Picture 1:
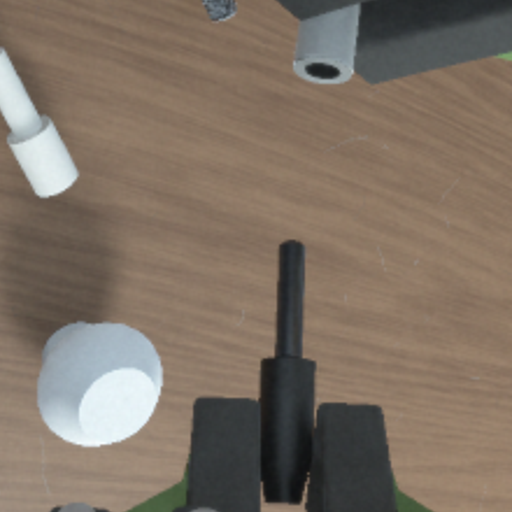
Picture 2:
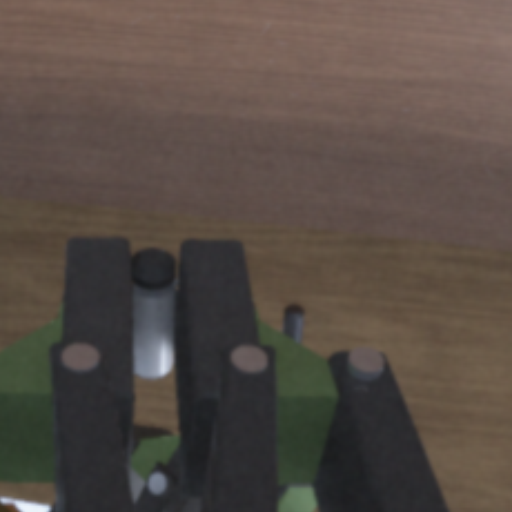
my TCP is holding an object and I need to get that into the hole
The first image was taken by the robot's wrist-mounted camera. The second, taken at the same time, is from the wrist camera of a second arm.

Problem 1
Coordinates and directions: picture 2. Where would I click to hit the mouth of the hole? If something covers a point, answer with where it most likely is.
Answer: (150, 362)
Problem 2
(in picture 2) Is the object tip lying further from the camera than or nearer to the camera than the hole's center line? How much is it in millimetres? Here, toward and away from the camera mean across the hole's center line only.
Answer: further, 25.7 mm
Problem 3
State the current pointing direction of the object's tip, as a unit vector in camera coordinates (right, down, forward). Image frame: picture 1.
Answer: [0.04, -1.00, 0.08]
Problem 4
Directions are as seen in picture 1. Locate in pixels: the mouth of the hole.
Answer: (322, 70)
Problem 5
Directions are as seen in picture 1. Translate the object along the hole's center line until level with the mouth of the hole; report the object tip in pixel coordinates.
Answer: (301, 171)
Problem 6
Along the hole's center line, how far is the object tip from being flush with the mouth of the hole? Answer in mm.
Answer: 11.5 mm
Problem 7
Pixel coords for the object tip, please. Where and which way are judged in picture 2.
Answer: (294, 309)
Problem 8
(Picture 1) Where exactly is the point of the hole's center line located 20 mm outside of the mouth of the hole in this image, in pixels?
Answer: (302, 228)
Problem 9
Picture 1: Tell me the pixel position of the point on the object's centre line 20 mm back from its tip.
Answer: (287, 375)
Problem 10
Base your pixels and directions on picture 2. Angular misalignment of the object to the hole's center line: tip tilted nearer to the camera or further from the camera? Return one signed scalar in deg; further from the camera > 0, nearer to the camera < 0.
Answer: 4
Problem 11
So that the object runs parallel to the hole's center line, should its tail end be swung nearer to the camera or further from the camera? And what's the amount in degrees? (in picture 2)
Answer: further, 4°
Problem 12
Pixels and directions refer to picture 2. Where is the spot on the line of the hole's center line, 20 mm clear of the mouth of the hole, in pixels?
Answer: (148, 432)
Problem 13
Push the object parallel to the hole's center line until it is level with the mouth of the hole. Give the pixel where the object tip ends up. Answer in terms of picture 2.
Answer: (302, 265)
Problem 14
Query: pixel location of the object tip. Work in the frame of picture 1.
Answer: (292, 242)
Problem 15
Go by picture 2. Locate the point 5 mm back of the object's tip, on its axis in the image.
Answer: (292, 328)
